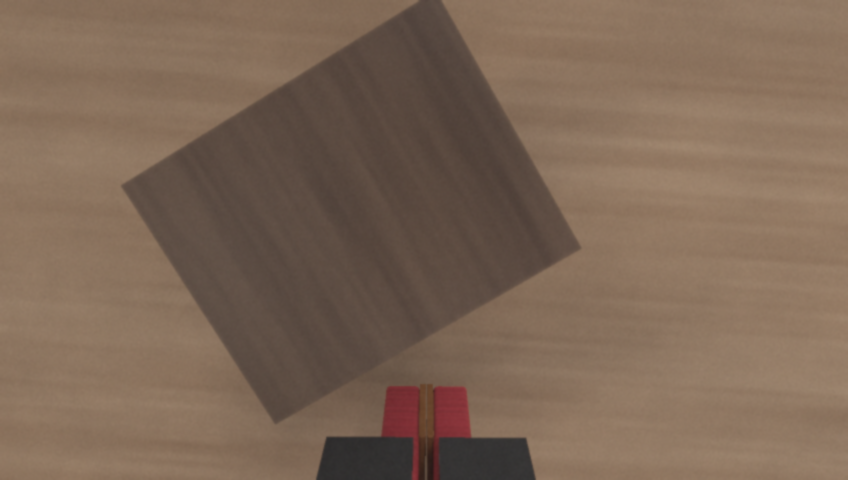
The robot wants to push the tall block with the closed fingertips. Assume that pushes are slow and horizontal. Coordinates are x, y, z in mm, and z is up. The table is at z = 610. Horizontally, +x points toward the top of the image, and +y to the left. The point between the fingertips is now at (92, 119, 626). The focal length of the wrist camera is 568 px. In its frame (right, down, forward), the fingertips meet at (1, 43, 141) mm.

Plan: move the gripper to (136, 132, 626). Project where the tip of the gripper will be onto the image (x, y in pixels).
(372, 236)

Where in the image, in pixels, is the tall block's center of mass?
(388, 197)

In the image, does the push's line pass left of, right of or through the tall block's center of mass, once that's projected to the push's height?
Left of it

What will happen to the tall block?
It slides, and turns clockwise by about 30° (seen from above).
